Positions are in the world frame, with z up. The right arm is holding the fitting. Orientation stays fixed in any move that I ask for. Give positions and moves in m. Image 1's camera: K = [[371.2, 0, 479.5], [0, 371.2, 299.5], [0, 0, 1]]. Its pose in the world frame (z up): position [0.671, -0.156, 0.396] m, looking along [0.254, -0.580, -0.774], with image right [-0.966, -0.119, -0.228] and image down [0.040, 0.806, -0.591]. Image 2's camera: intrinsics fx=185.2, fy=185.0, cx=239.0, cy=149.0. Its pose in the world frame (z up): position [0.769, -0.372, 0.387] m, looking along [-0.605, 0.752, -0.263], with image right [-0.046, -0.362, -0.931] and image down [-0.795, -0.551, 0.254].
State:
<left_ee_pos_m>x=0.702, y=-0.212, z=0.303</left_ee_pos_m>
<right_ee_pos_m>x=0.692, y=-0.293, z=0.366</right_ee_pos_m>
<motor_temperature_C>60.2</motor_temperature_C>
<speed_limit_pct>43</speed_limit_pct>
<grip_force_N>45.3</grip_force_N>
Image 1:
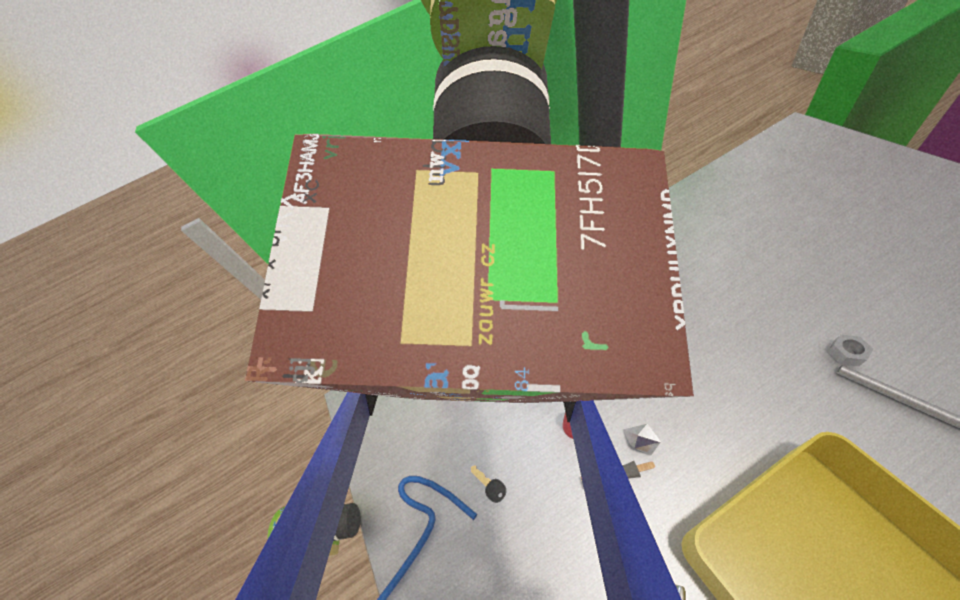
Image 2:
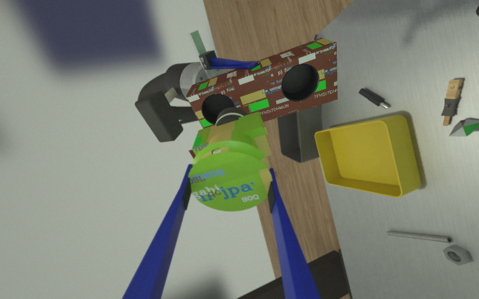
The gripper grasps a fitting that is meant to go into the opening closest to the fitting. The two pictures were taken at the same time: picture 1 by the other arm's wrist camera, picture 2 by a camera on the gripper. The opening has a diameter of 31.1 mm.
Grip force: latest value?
45.3 N
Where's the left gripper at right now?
x=0.702, y=-0.212, z=0.303
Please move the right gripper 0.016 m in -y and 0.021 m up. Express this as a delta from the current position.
x=0.000, y=-0.016, z=0.021
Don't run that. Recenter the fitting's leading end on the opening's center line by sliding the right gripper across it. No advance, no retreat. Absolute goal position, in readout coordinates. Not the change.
x=0.693, y=-0.288, z=0.379
